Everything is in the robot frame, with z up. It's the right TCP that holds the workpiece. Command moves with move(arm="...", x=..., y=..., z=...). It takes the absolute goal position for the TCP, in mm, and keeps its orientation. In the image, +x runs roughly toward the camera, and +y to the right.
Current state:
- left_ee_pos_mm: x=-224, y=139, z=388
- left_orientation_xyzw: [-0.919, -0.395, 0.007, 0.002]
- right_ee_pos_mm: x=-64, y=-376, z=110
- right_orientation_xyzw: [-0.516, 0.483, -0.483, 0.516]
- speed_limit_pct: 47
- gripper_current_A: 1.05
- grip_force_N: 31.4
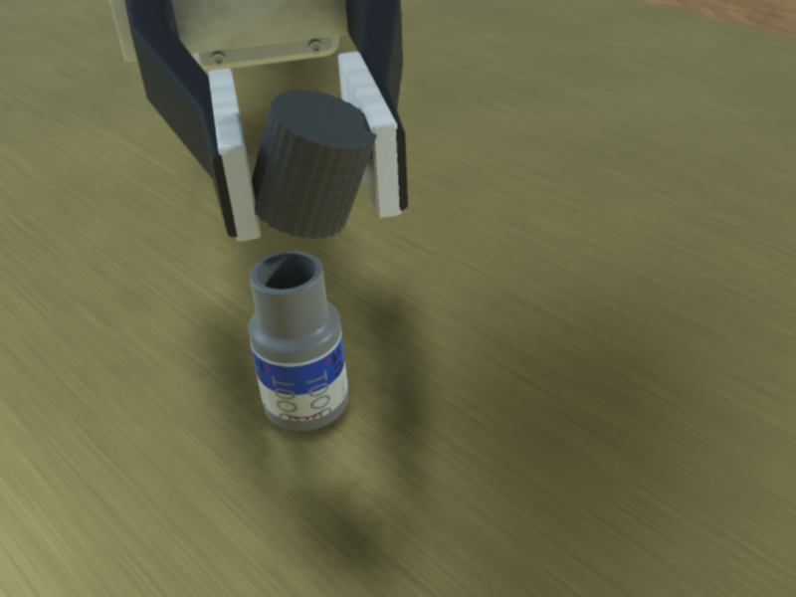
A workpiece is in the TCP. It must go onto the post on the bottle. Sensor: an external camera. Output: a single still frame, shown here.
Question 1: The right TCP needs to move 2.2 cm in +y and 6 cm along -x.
move(arm="right", x=-124, y=-354, z=110)
